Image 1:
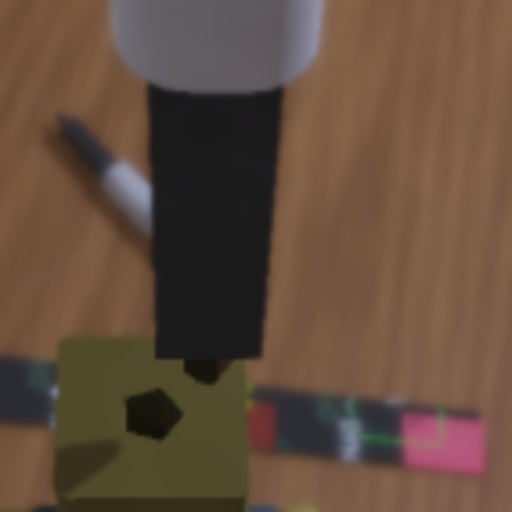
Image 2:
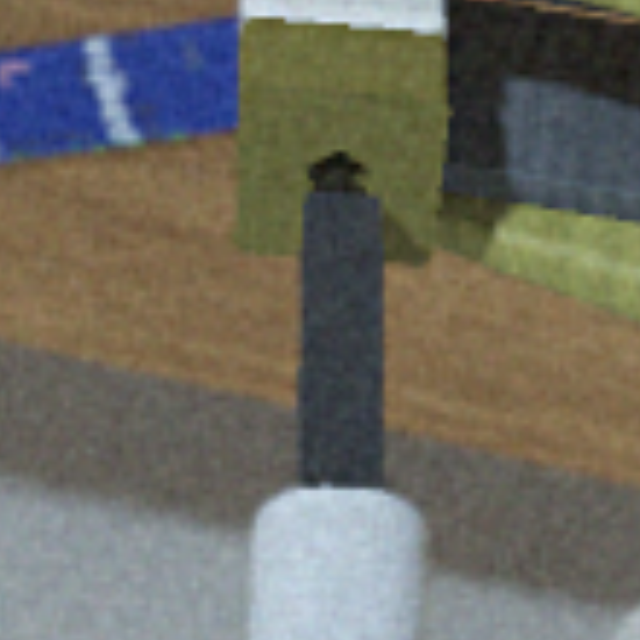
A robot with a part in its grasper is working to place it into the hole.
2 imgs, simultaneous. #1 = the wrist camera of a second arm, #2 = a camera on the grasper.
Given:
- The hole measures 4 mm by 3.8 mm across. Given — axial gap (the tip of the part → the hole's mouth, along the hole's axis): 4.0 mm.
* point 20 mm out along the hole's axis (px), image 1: (142, 196)
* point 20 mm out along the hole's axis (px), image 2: (339, 434)
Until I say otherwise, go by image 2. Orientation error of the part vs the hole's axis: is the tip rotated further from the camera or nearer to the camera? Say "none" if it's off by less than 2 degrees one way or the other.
none
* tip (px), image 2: (339, 178)
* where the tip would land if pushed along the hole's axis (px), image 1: (206, 411)
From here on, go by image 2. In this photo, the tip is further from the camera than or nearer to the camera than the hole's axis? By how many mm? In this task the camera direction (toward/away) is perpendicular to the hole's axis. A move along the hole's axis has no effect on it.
nearer, 3 mm
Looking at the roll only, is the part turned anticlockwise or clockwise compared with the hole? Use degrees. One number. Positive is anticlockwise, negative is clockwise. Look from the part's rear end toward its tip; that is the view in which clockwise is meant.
0
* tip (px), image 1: (207, 375)
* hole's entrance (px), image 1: (151, 414)
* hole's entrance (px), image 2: (338, 179)
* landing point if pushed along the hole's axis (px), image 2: (339, 129)
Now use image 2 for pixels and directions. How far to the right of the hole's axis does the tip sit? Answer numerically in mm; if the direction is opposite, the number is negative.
0
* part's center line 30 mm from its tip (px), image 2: (339, 594)
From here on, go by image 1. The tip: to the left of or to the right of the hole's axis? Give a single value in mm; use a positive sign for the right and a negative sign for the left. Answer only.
3
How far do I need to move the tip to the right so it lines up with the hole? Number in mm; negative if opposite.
-3
